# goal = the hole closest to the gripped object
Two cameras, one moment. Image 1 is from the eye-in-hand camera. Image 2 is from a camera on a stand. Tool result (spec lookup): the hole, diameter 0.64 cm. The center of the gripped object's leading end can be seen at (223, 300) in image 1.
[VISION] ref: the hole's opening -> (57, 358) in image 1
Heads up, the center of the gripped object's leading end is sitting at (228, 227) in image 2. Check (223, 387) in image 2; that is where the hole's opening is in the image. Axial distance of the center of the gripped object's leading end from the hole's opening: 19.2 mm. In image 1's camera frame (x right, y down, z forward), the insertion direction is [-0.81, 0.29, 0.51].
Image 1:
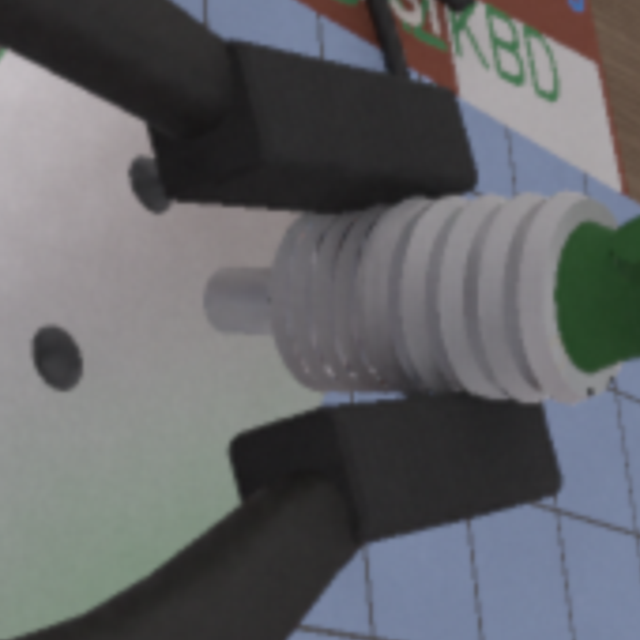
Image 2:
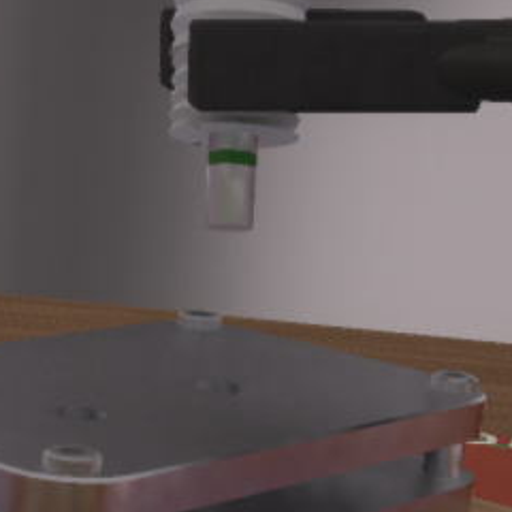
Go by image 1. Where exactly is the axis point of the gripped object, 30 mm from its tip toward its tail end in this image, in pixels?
(524, 298)
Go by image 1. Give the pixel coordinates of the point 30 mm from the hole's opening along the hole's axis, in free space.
(309, 258)
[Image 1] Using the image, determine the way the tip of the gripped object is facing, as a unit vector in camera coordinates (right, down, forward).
[-0.84, 0.01, 0.54]
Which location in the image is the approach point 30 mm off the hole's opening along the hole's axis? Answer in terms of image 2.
(248, 137)
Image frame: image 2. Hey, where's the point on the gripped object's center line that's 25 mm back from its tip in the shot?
(240, 17)
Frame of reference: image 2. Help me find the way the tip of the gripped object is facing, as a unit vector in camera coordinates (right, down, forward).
[-0.06, 1.00, -0.02]
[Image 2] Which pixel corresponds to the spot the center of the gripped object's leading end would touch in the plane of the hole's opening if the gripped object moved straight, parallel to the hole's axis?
(212, 385)
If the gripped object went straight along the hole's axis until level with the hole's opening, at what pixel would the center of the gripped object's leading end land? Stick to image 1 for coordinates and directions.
(68, 361)
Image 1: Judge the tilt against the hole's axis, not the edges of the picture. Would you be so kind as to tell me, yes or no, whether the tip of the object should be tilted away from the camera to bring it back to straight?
No
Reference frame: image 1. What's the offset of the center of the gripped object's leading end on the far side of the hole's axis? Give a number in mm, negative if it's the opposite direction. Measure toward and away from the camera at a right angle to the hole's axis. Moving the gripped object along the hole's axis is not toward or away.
1.2
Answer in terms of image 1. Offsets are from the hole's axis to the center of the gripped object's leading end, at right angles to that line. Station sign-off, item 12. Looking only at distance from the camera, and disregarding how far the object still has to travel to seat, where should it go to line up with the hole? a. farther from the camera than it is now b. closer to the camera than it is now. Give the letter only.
b
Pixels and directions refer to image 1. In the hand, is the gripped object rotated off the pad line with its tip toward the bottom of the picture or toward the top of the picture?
Up
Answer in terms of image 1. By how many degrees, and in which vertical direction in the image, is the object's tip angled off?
16.2° up
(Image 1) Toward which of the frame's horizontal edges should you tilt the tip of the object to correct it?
Toward the bottom edge
